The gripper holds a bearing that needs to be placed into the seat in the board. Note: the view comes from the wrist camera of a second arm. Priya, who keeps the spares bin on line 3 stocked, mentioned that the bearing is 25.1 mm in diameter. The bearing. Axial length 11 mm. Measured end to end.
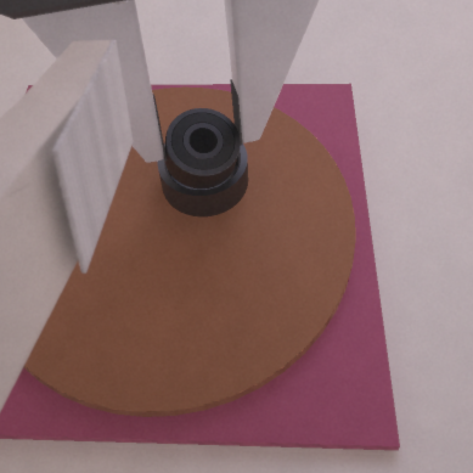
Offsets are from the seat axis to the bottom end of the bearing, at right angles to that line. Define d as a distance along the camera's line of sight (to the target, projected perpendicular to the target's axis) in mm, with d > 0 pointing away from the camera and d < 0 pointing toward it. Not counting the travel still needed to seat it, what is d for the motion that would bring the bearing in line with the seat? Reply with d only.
2.1
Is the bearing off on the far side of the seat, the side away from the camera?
No
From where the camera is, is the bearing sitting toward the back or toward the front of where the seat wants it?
front
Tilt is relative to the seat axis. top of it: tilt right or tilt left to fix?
left
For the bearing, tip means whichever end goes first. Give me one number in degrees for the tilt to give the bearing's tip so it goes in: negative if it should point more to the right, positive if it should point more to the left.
-8°
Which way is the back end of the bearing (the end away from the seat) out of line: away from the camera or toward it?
Toward it
